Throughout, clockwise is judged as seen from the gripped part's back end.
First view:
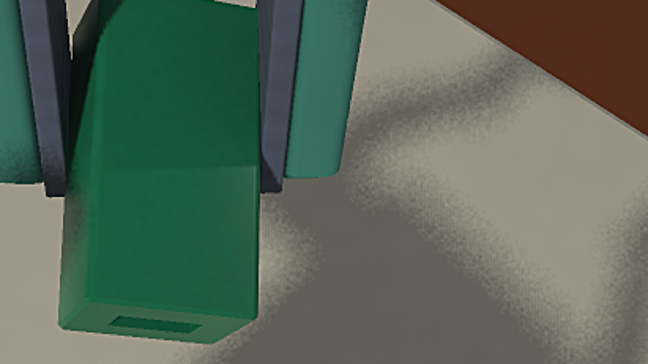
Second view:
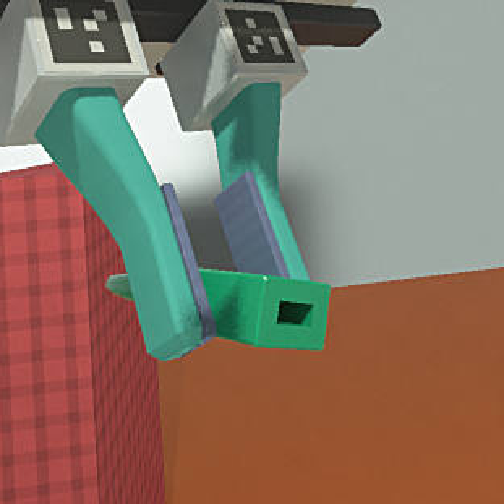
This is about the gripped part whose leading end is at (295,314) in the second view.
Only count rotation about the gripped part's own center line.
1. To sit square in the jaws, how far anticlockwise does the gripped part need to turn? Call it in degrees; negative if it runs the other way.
-18.1
